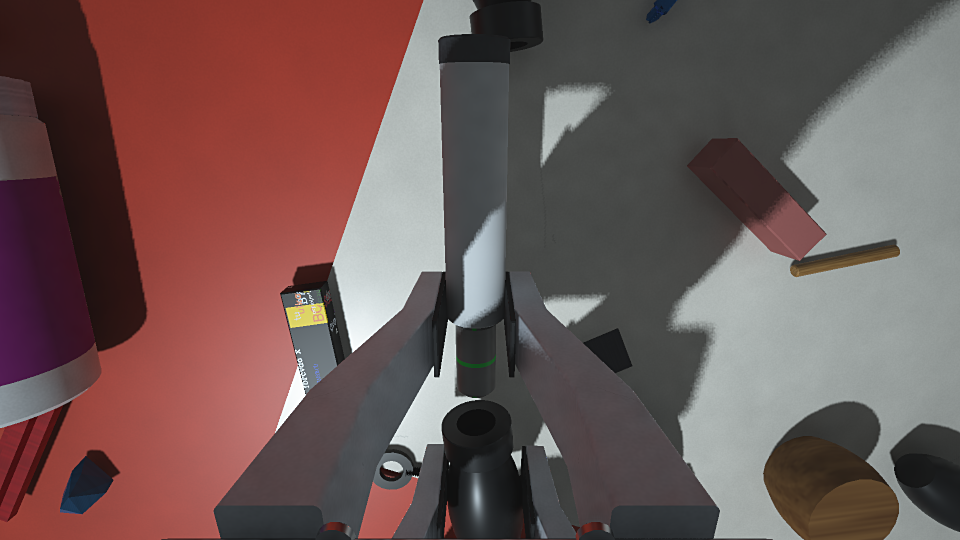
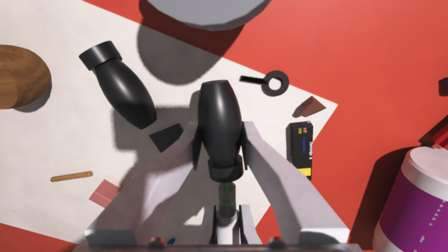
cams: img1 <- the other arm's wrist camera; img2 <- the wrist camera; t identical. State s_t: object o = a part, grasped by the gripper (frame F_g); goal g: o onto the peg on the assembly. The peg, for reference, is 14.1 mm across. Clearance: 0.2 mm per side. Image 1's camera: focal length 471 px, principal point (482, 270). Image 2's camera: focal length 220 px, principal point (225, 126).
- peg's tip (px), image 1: (476, 389)
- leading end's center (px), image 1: (476, 422)
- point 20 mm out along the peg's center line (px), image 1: (476, 434)
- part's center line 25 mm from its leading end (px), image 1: (482, 473)
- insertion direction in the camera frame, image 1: [0.00, -0.94, -0.34]
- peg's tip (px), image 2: (226, 184)
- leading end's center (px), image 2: (226, 173)
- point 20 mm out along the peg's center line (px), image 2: (226, 161)
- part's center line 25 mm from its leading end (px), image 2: (222, 142)
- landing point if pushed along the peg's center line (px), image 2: (226, 186)
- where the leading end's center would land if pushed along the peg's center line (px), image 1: (476, 394)

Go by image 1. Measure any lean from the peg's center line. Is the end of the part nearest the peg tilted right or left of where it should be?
left

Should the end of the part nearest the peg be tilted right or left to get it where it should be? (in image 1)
right

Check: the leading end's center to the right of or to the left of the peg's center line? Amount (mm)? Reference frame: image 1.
0.0 mm

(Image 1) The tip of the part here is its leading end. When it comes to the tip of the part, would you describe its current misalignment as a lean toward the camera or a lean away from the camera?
Toward

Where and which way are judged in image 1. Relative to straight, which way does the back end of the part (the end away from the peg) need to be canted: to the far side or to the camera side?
Camera side

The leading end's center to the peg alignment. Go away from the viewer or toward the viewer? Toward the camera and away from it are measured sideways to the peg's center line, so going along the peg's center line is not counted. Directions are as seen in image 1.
away

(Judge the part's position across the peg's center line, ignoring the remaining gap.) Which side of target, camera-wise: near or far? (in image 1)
Near.

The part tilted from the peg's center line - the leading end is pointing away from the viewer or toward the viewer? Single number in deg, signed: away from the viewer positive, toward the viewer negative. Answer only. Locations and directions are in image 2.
-3

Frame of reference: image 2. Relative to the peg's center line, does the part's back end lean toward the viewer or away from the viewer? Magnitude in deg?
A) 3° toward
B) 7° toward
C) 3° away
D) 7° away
C
